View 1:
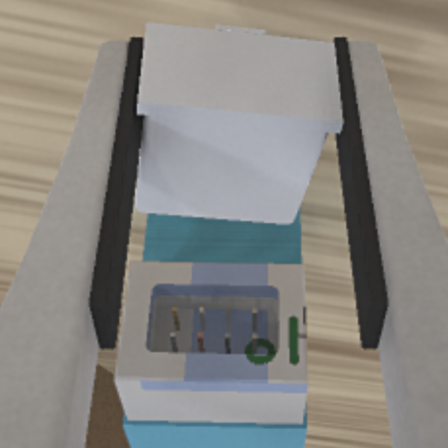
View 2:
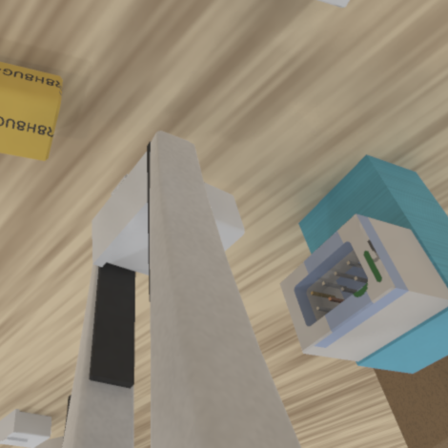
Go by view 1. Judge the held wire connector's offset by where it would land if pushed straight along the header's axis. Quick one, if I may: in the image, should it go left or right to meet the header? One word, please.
left
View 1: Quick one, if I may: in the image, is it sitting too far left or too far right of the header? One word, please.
right
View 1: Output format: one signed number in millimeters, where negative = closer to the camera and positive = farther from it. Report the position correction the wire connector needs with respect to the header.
-3
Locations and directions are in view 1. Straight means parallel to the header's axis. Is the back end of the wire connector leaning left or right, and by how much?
Right, 9.4°
